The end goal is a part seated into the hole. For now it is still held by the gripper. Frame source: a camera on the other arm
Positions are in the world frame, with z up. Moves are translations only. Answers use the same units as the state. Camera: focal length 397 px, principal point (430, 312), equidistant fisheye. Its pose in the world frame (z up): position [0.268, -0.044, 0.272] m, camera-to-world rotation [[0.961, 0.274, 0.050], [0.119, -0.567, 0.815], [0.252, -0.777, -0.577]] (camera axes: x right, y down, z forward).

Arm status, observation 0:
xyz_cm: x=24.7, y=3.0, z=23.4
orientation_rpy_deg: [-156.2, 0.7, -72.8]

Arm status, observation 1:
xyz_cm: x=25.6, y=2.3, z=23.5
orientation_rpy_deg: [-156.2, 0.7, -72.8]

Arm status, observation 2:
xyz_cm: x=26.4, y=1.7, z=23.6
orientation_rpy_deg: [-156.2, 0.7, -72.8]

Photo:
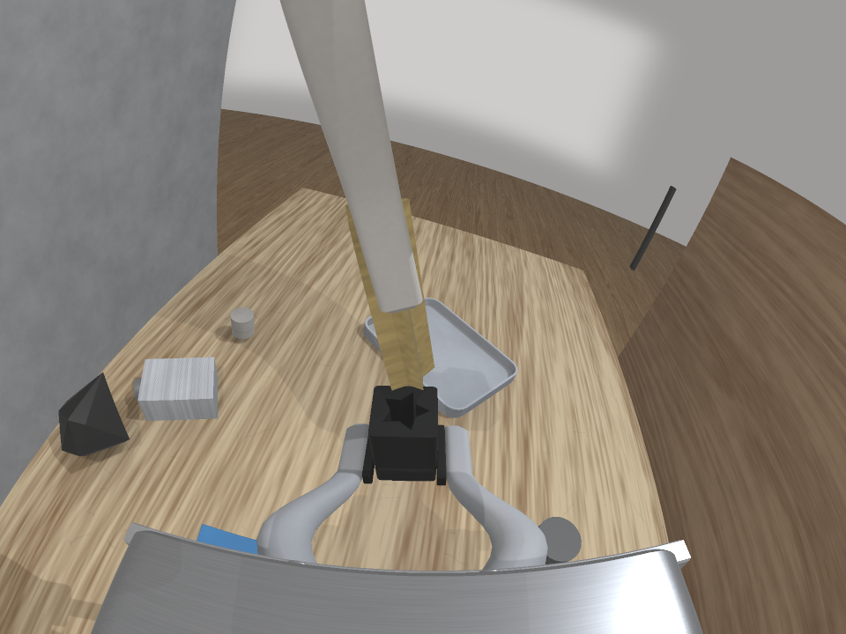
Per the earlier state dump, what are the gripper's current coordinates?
x=26.4, y=1.7, z=23.6
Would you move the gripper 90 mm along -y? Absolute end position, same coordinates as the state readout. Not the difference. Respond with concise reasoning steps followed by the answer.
Now at x=26.4, y=1.7, z=23.6
Move by x=0.0, y=-9.0, z=0.0
x: 26.4 + 0.0 = 26.4
y: 1.7 - 9.0 = -7.3
z: 23.6 + 0.0 = 23.6
=> x=26.4, y=-7.3, z=23.6
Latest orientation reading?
[-156.2, 0.7, -72.8]
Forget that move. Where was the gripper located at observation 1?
x=25.6, y=2.3, z=23.5
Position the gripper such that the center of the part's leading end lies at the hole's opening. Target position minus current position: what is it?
x=0.2, y=0.3, z=-1.5
